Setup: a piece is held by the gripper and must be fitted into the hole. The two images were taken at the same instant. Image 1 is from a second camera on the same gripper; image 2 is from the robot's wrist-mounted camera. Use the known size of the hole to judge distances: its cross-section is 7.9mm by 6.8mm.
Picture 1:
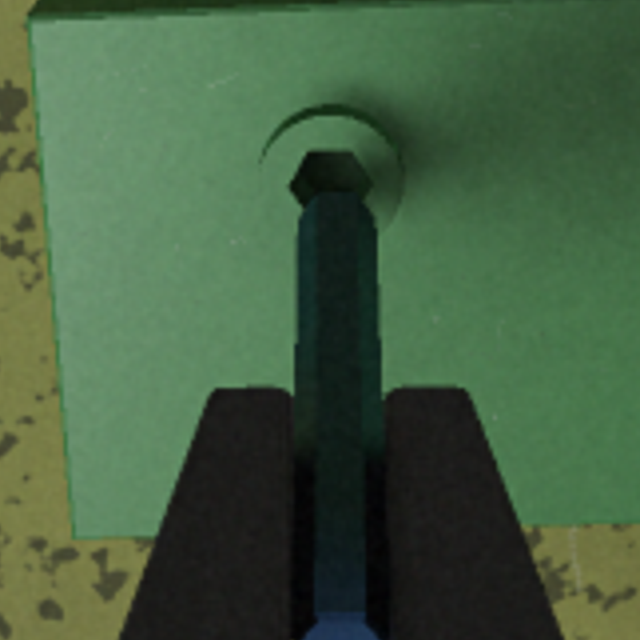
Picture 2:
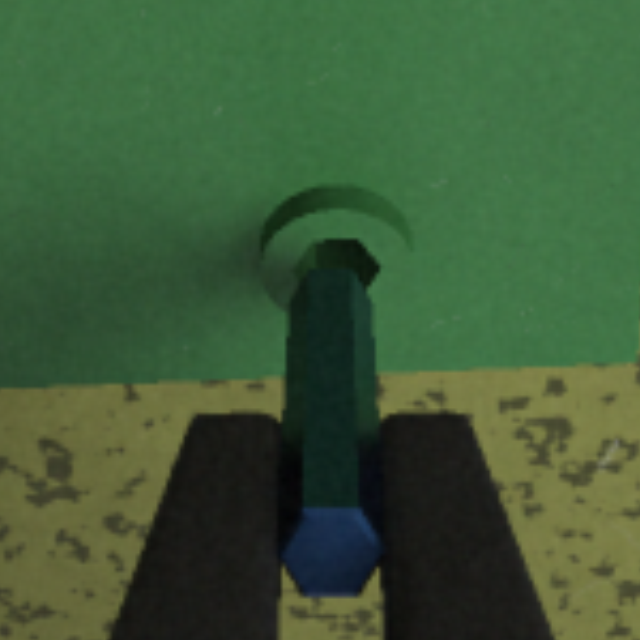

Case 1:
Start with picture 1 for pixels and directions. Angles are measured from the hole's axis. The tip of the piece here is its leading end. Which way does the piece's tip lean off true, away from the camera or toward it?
Toward

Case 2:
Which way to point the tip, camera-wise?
Away from the camera.

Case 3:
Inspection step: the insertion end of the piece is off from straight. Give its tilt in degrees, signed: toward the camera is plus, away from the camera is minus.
21°

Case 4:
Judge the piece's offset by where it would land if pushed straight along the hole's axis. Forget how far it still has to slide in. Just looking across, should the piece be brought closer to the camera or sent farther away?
closer

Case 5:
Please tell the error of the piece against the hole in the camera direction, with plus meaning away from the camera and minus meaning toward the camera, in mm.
+1 mm

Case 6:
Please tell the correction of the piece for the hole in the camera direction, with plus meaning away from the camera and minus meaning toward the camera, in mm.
-1 mm

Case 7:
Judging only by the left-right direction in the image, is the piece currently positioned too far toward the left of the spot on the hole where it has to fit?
No

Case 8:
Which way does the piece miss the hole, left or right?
right

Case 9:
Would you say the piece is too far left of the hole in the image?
No

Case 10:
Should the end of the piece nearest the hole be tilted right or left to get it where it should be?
right
